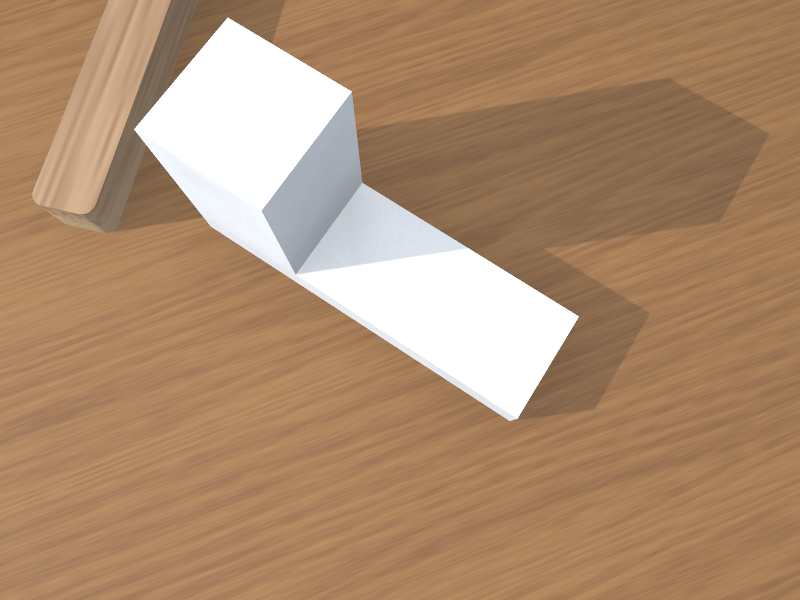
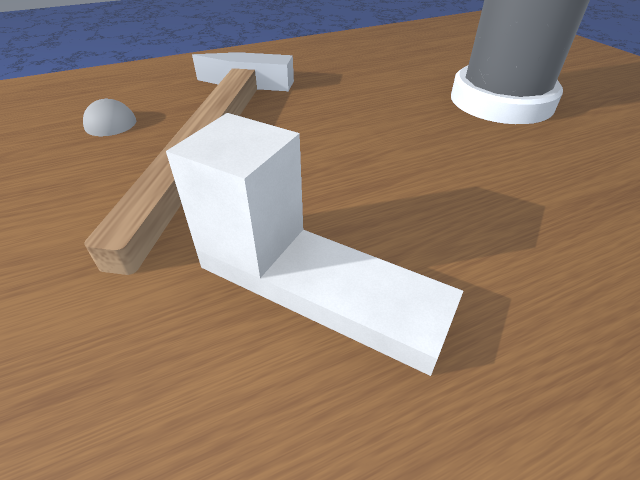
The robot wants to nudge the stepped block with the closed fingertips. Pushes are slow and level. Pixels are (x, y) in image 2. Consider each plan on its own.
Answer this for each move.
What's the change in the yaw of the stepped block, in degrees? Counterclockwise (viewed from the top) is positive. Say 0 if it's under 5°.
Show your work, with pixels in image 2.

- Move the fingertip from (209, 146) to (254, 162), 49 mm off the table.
Center of mass: (278, 232)
Looking along the push, its line passes 17 mm left of the center of mass.
Pushing on the left turns it clockwise.
Answer: -14

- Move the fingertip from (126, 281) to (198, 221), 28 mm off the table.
Center of mass: (278, 232)
Looking along the push, its line passes 39 mm left of the center of mass.
Pushing on the left turns it clockwise.
Answer: -14
